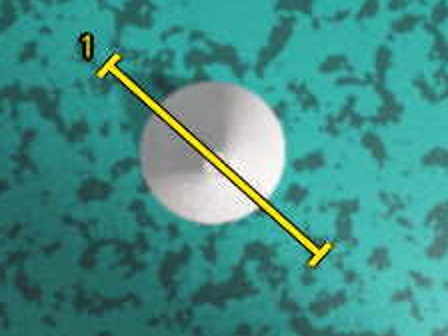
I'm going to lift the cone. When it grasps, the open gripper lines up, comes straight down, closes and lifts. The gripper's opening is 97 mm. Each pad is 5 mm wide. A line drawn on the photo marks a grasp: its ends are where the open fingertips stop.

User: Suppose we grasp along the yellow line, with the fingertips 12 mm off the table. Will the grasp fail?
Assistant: Yes.
